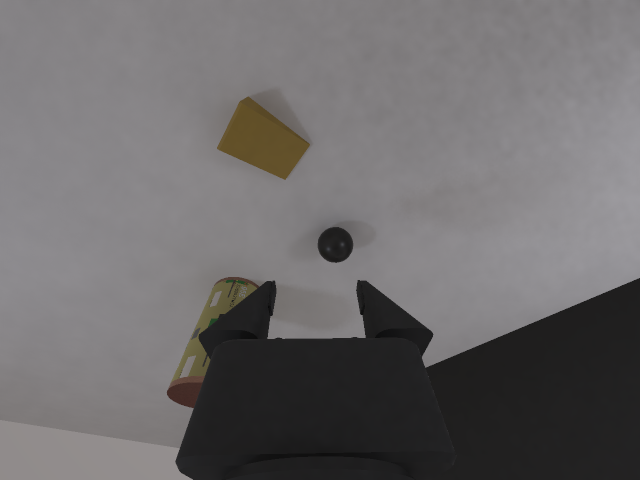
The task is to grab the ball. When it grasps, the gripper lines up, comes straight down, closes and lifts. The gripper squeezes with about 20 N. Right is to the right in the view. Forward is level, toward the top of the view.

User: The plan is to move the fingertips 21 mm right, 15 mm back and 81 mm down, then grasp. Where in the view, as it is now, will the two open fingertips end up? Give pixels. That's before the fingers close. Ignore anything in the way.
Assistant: (310, 231) and (365, 231)

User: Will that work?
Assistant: No.

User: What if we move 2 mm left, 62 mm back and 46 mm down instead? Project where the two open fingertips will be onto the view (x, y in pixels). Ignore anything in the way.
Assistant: (287, 293) and (342, 292)

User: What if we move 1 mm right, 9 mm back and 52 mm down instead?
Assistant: (286, 245) and (348, 245)

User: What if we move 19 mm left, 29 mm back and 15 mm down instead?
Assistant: (258, 296) and (326, 295)

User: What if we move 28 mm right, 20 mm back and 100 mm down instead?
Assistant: (317, 225) and (368, 224)

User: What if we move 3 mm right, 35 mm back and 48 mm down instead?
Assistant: (290, 271) and (349, 271)

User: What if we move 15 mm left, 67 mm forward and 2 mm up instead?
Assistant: (227, 193) and (339, 193)

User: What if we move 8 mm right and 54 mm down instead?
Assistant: (293, 236) and (357, 235)

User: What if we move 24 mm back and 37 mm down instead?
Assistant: (285, 271) and (348, 270)
